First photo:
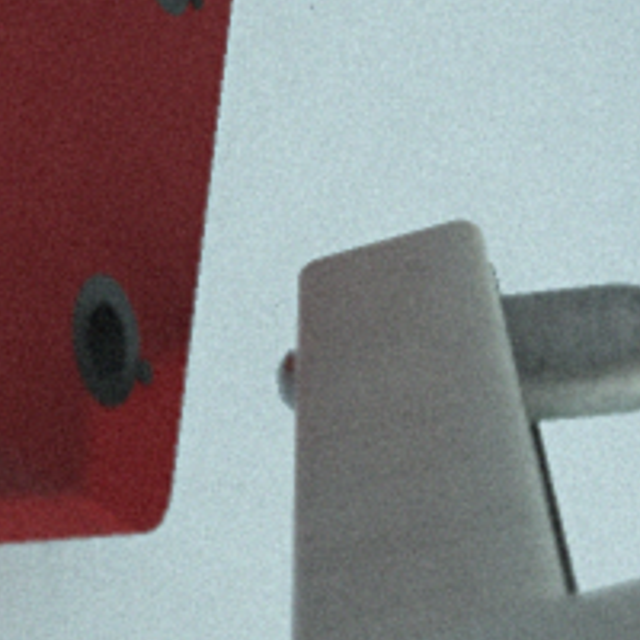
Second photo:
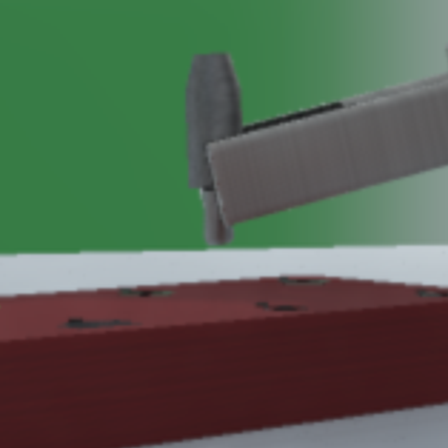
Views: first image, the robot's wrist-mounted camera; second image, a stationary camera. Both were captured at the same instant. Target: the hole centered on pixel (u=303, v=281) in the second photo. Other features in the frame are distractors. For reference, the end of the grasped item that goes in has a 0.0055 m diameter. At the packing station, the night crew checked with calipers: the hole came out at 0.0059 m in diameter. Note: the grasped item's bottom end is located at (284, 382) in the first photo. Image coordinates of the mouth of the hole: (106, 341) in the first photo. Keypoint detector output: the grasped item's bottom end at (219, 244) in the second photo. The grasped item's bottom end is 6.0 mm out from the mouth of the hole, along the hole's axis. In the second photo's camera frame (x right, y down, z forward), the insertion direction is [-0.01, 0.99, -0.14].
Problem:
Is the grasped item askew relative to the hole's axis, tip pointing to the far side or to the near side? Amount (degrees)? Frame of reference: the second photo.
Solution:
2 deg to the near side

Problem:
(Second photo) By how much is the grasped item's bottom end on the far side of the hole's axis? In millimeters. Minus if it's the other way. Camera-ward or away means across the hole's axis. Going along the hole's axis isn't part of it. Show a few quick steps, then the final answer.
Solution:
The second photo: tip at (219, 244), hole at (303, 281)
The first photo: tip at (284, 382), hole at (106, 341)
Let g be the gap along the axis, d the offset away from the second photo's camera, and s the offset to the right in the second photo
s ≈ -16.0 mm
In the second photo it looks 6.9 mm out along the axis: 1.0 g + 0.08 d = 6.9
In the first photo it looks 5.2 mm across the axis (down is positive): 0.94 d + 0.34 s = 5.2
Solving: g = 6.0 mm, d = 11.3 mm
=> 11.3

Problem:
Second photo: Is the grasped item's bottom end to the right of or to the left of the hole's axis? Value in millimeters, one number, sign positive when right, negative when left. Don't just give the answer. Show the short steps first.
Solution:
Tip at (219, 244), hole at (303, 281)
Gap along the axis ≈ 6.0 mm
Pushed straight in, it lands at (218, 276)
Its miss has a component of 85.4 px left
Scale that way ≈ 5.33 px/mm
Offset = 85.4 / 5.33 = 16.0 mm
=> -16.0

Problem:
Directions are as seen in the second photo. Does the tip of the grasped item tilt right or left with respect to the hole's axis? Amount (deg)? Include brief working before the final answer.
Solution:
Tip at (219, 244)
30 mm back along its center line: (212, 87)
If it were straight, that would be at (223, 86)
The difference has a component of 10.6 px left
At about 5.2 px/mm, that's 10.6 / 5.2 = 2.0 mm
Its rear end leans asin(2.0 / 30) = 4° that way, so its tip points right
=> 4 deg right
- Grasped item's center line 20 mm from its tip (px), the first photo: (514, 358)
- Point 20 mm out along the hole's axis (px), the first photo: (360, 312)
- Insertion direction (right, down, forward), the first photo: [-0.96, 0.11, 0.26]
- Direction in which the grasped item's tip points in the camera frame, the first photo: [-0.98, 0.11, 0.19]
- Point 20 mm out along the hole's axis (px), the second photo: (306, 172)
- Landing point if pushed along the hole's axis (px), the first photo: (219, 388)
